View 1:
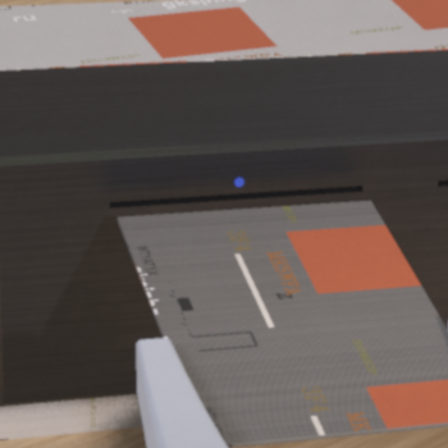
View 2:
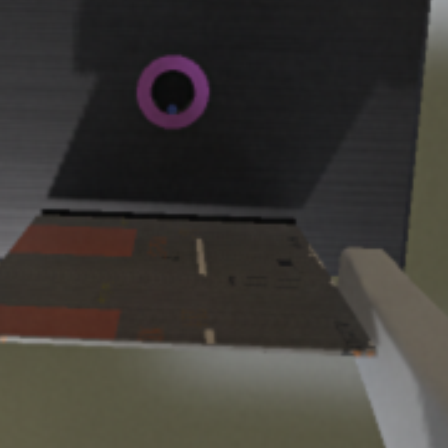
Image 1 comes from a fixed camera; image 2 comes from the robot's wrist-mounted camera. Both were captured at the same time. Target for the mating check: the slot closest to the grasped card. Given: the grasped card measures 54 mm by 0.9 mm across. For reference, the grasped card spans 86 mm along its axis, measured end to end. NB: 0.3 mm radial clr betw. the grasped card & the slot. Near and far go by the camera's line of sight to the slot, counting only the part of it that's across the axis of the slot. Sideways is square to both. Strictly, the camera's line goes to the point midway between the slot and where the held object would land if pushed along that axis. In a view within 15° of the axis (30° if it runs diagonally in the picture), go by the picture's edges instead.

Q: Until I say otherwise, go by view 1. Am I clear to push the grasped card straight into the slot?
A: Yes. It's lined up and straight, so slide it straight in.
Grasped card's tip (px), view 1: (246, 210)
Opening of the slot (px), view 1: (238, 196)
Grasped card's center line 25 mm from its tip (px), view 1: (274, 268)
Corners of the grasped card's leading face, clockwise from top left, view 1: (124, 216), (364, 200), (363, 204), (123, 220)
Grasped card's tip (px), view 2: (166, 221)
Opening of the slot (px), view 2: (167, 216)
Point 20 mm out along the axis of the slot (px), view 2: (166, 234)
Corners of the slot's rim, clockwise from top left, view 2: (44, 208), (292, 218), (291, 225), (44, 215)
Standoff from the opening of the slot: 6.1 mm
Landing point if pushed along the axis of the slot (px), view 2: (167, 216)
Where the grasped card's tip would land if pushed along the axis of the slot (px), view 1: (239, 196)

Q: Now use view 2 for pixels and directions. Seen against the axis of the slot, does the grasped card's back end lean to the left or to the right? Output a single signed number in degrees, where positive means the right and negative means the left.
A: 0

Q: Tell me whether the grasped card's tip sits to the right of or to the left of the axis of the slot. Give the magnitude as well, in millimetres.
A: 0.2 mm left
